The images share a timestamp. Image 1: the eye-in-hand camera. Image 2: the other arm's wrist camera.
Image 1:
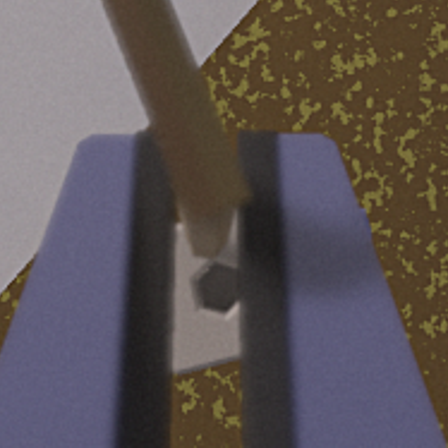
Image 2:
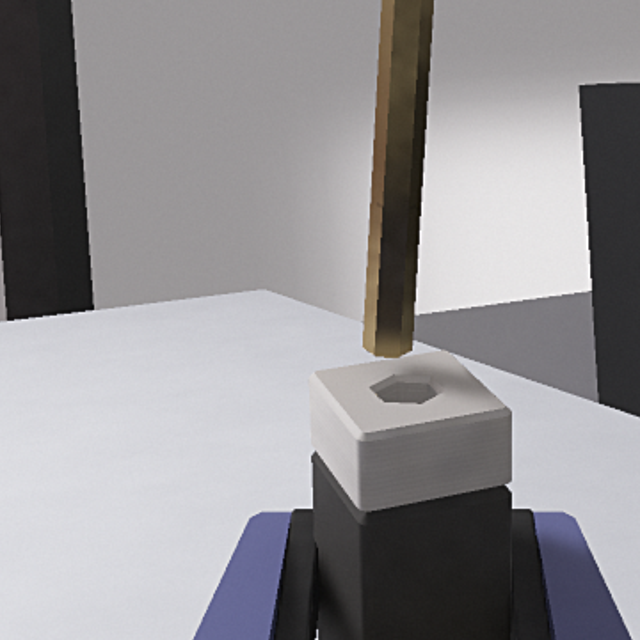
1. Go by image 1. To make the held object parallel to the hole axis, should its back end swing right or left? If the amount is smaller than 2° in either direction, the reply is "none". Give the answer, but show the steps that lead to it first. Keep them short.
Tip at x=206, y=239
50 mm back along its center line: x=206, y=205
If it were straight, that would be at x=133, y=257
The difference has a component of 72.3 px right
At about 17.52 px/mm, that's 72.3 / 17.52 = 4.1 mm
Its back end leans asin(4.1 / 50) = 5° that way, so its tip points left
Final answer: Left
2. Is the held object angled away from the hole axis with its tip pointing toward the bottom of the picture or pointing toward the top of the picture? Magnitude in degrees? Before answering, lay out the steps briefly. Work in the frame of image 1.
Tip at x=206, y=239
50 mm back along its center line: x=206, y=205
If it were straight, that would be at x=133, y=257
The difference has a component of 51.6 px toward the top of the picture
At about 18.46 px/mm, that's 51.6 / 18.46 = 2.8 mm
Its back end leans asin(2.8 / 50) = 3° that way, so its tip points toward the bottom of the picture
Final answer: 3° down
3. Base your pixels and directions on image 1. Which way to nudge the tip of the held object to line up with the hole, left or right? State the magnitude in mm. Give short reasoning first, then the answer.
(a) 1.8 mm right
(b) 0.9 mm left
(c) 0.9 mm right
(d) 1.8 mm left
Tip at x=206, y=239, hole at x=218, y=288
Gap along the axis ≈ 1.1 mm
Pushed straight in, it lands at x=207, y=239
Its miss has a component of 11.2 px left
Scale that way ≈ 12.43 px/mm
Offset = 11.2 / 12.43 = 0.9 mm
Final answer: c
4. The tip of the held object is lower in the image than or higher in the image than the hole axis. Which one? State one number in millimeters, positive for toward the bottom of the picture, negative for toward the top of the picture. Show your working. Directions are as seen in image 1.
Tip at x=206, y=239, hole at x=218, y=288
Gap along the axis ≈ 1.1 mm
Pushed straight in, it lands at x=207, y=239
Its miss has a component of 49.5 px toward the top of the picture
Scale that way ≈ 13.13 px/mm
Offset = 49.5 / 13.13 = 3.8 mm
Final answer: -3.8
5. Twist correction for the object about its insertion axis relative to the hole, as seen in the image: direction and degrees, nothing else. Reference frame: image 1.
clockwise 9°
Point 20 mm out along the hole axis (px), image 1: x=197, y=300
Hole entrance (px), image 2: x=407, y=388
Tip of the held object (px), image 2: x=387, y=351
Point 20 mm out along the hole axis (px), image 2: x=401, y=89
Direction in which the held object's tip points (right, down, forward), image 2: [-0.06, 0.98, 0.17]
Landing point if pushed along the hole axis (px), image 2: x=387, y=367
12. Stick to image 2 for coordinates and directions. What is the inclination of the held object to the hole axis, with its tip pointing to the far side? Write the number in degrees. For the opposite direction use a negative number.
-4
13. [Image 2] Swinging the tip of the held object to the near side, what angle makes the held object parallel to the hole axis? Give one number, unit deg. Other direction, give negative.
-4
